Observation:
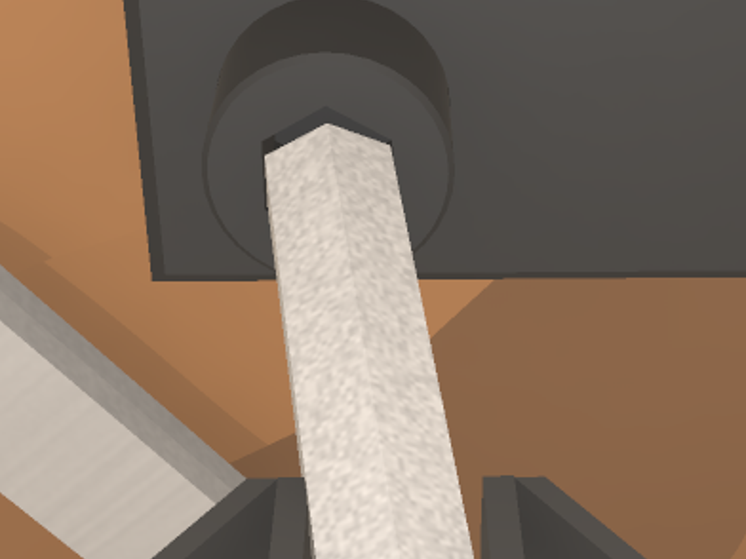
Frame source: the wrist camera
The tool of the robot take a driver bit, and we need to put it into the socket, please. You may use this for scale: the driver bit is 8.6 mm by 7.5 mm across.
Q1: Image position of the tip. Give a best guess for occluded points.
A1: (327,171)
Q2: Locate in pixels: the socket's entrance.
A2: (327,175)
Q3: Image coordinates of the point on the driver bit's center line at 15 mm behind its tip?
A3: (358,360)
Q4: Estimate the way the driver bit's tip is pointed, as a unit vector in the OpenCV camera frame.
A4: [-0.13, -0.76, 0.63]
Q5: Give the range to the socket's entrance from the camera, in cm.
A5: 9.7 cm
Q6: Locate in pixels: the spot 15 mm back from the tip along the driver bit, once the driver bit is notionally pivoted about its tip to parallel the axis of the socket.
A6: (317,295)
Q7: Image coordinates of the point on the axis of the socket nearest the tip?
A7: (327,184)
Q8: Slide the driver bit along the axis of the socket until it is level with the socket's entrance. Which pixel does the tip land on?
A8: (327,162)
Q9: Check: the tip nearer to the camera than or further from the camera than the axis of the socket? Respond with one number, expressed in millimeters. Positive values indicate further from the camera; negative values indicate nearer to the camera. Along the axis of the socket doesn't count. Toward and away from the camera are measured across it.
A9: -0.9
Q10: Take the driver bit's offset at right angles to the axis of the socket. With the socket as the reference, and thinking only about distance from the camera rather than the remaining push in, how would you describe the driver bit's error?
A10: Closer to the camera than the target
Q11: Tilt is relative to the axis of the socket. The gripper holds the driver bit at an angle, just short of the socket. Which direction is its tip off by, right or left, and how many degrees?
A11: Left, 9 degrees
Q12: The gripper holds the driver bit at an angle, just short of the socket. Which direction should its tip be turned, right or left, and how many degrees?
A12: Right, 9 degrees
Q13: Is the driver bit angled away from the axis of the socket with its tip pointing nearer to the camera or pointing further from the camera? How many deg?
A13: 17° nearer
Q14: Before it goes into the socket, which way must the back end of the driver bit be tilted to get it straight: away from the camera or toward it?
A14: The back end must be tilted 17° toward the camera.
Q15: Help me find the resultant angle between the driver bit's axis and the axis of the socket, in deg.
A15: 20
